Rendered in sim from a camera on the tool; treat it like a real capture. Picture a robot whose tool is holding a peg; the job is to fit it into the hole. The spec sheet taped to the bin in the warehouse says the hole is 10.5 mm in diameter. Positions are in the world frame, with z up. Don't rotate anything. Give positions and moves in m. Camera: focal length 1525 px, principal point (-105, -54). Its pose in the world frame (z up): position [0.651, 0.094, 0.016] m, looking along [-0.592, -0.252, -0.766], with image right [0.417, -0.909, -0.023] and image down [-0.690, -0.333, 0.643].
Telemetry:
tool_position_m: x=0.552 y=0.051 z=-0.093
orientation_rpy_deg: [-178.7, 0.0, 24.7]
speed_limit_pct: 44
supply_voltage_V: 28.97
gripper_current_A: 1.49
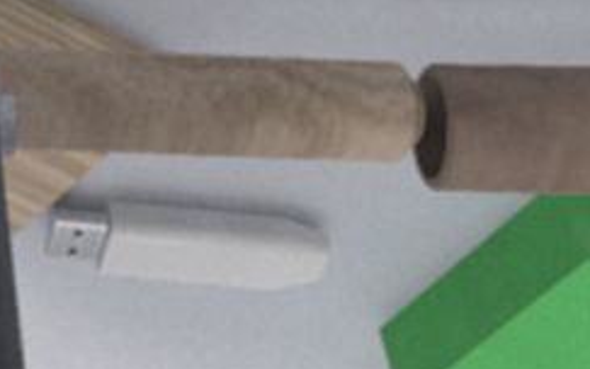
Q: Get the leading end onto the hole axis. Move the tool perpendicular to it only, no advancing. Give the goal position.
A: x=0.552 y=0.051 z=-0.091
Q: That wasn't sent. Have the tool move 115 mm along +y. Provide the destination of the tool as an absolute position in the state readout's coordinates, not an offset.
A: x=0.552 y=0.166 z=-0.093
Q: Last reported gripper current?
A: 1.49 A
